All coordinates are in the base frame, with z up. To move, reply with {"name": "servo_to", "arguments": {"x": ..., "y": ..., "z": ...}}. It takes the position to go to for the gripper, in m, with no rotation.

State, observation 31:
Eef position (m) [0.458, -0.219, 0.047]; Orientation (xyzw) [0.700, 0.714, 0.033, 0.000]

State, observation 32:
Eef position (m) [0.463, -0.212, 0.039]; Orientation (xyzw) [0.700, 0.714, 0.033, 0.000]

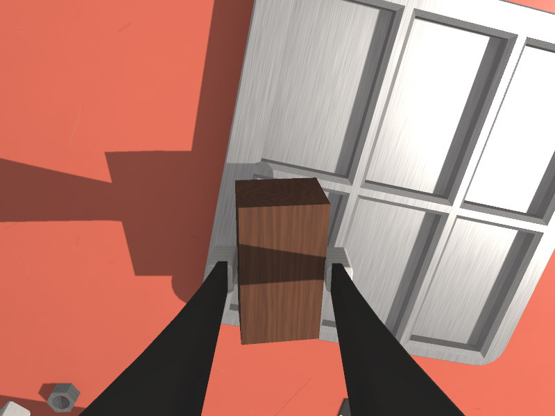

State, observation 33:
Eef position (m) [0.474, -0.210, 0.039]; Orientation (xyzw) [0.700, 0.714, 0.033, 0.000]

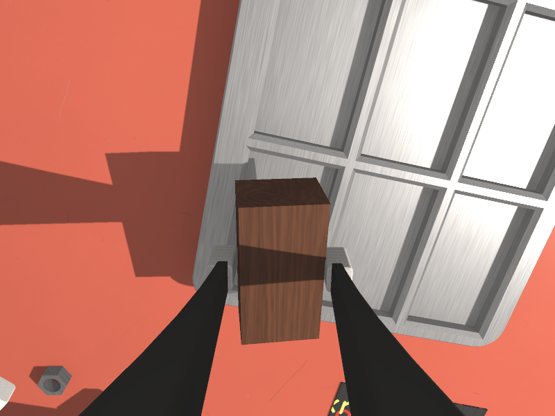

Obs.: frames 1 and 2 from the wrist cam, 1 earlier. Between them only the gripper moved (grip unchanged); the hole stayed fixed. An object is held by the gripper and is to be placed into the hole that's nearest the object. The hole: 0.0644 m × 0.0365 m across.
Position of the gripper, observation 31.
[0.458, -0.219, 0.047]
